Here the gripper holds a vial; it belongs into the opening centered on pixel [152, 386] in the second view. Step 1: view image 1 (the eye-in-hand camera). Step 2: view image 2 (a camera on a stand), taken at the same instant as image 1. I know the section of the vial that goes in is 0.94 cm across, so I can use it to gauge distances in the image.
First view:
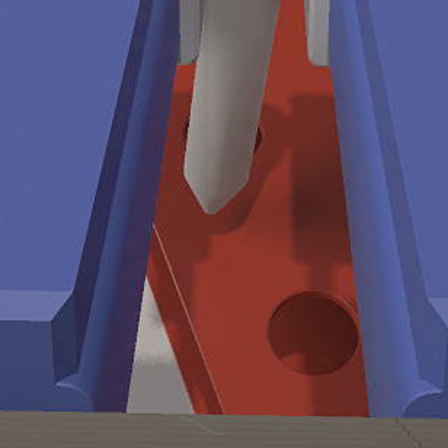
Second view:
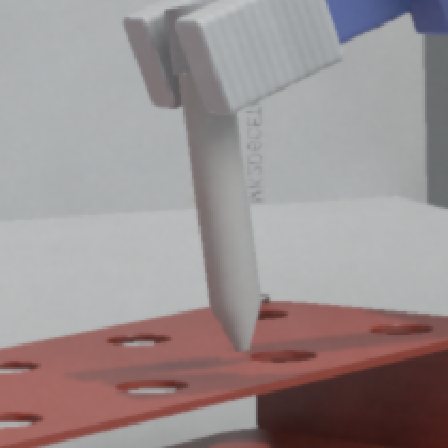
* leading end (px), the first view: (211, 208)
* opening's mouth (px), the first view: (223, 132)
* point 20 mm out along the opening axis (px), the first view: (222, 49)
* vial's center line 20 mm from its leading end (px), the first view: (224, 116)
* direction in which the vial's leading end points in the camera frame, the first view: [-0.11, 0.78, 0.62]
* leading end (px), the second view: (242, 350)
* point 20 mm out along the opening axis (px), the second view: (148, 273)
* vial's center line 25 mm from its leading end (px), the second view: (223, 212)
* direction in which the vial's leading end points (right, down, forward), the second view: [0.14, 0.99, 0.04]
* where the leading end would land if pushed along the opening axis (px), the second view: (242, 376)
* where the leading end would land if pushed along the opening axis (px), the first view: (211, 226)
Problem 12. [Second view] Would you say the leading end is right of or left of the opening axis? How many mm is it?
16 mm right
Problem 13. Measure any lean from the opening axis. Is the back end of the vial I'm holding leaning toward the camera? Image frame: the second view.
No.
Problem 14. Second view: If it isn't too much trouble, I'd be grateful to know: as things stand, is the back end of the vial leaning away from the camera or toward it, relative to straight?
Away
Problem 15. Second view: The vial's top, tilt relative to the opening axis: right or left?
left
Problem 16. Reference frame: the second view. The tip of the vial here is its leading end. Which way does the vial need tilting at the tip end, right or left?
Left
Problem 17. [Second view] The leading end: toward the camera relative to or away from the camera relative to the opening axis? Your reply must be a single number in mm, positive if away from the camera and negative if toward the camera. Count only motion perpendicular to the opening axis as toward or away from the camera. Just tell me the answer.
7
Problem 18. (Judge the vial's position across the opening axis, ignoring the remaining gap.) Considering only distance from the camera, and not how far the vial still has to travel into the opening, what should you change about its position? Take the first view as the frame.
Move it farther from the camera
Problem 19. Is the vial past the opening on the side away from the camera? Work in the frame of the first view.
No
